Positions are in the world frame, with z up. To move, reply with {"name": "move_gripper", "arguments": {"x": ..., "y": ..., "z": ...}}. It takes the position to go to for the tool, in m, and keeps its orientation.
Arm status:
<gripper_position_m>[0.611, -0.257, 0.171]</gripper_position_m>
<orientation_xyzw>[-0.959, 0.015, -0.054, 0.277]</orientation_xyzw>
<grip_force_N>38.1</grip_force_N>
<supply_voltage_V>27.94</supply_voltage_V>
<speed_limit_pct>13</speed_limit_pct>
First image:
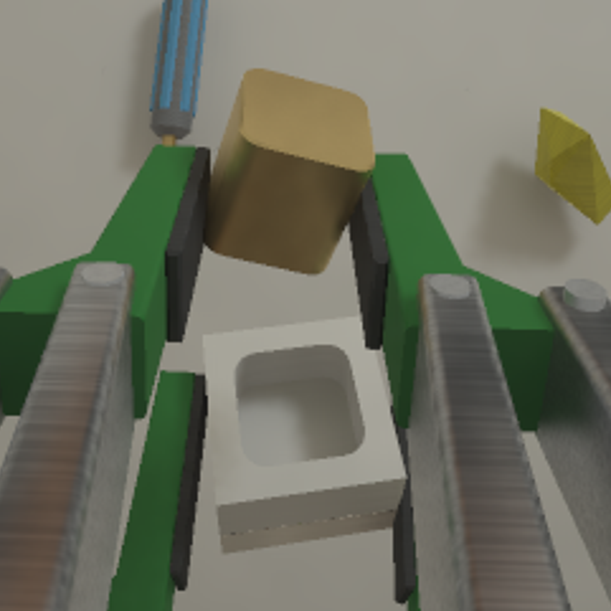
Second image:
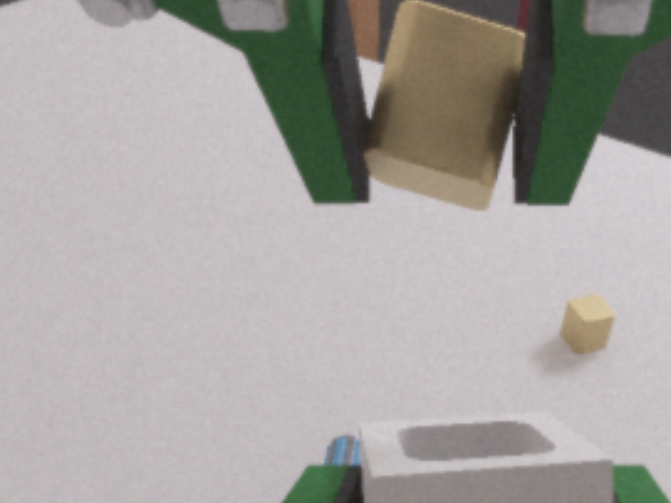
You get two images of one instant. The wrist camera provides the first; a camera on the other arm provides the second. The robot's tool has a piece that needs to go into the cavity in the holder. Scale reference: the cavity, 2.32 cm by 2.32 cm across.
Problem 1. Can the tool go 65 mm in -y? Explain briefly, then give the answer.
Now at [0.611, -0.257, 0.171]
Move by [0.000, -0.065, 0.000]
x: 0.611 + 0.000 = 0.611
y: -0.257 - 0.065 = -0.322
z: 0.171 + 0.000 = 0.171
=> {"name": "move_gripper", "arguments": {"x": 0.611, "y": -0.322, "z": 0.171}}
